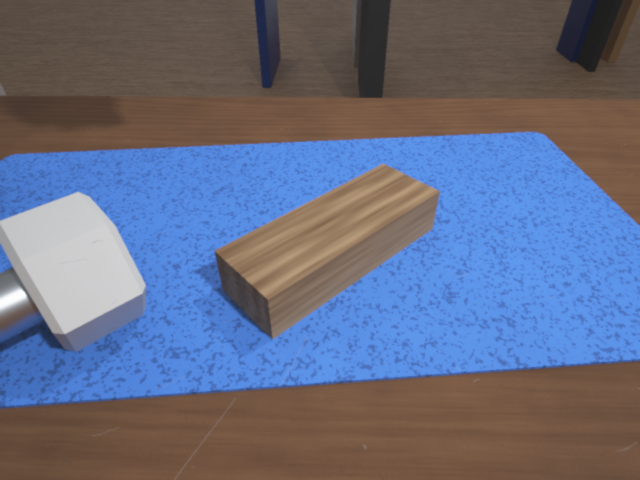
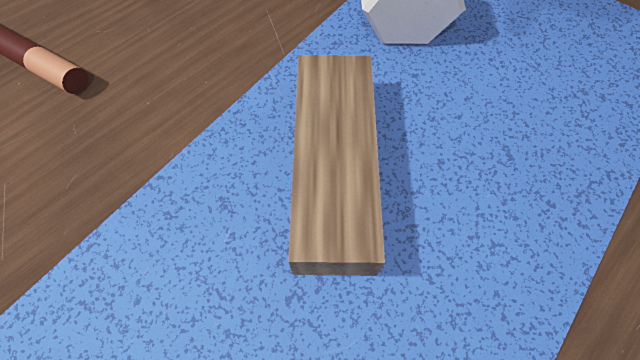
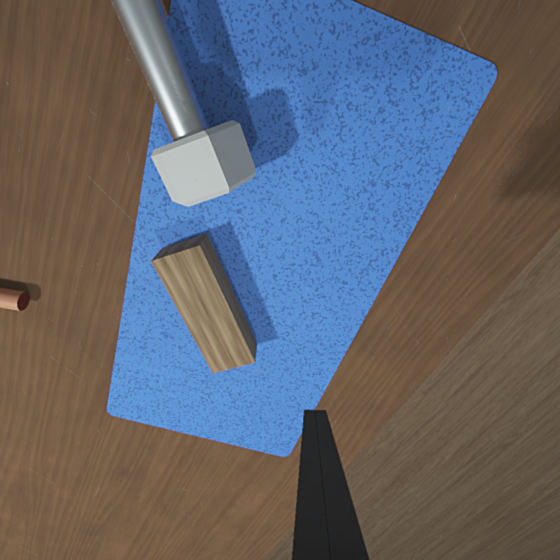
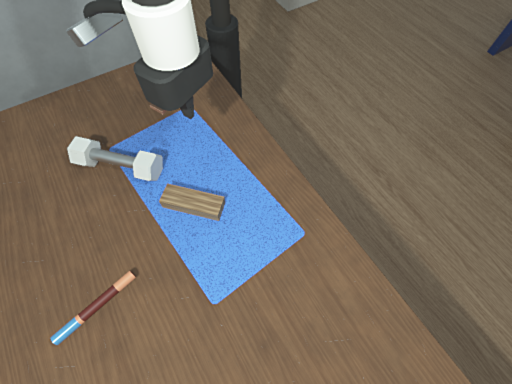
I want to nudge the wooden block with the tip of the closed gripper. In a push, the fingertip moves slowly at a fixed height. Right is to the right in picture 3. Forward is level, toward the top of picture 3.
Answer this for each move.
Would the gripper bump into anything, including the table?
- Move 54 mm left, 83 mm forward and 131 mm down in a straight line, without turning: Yes
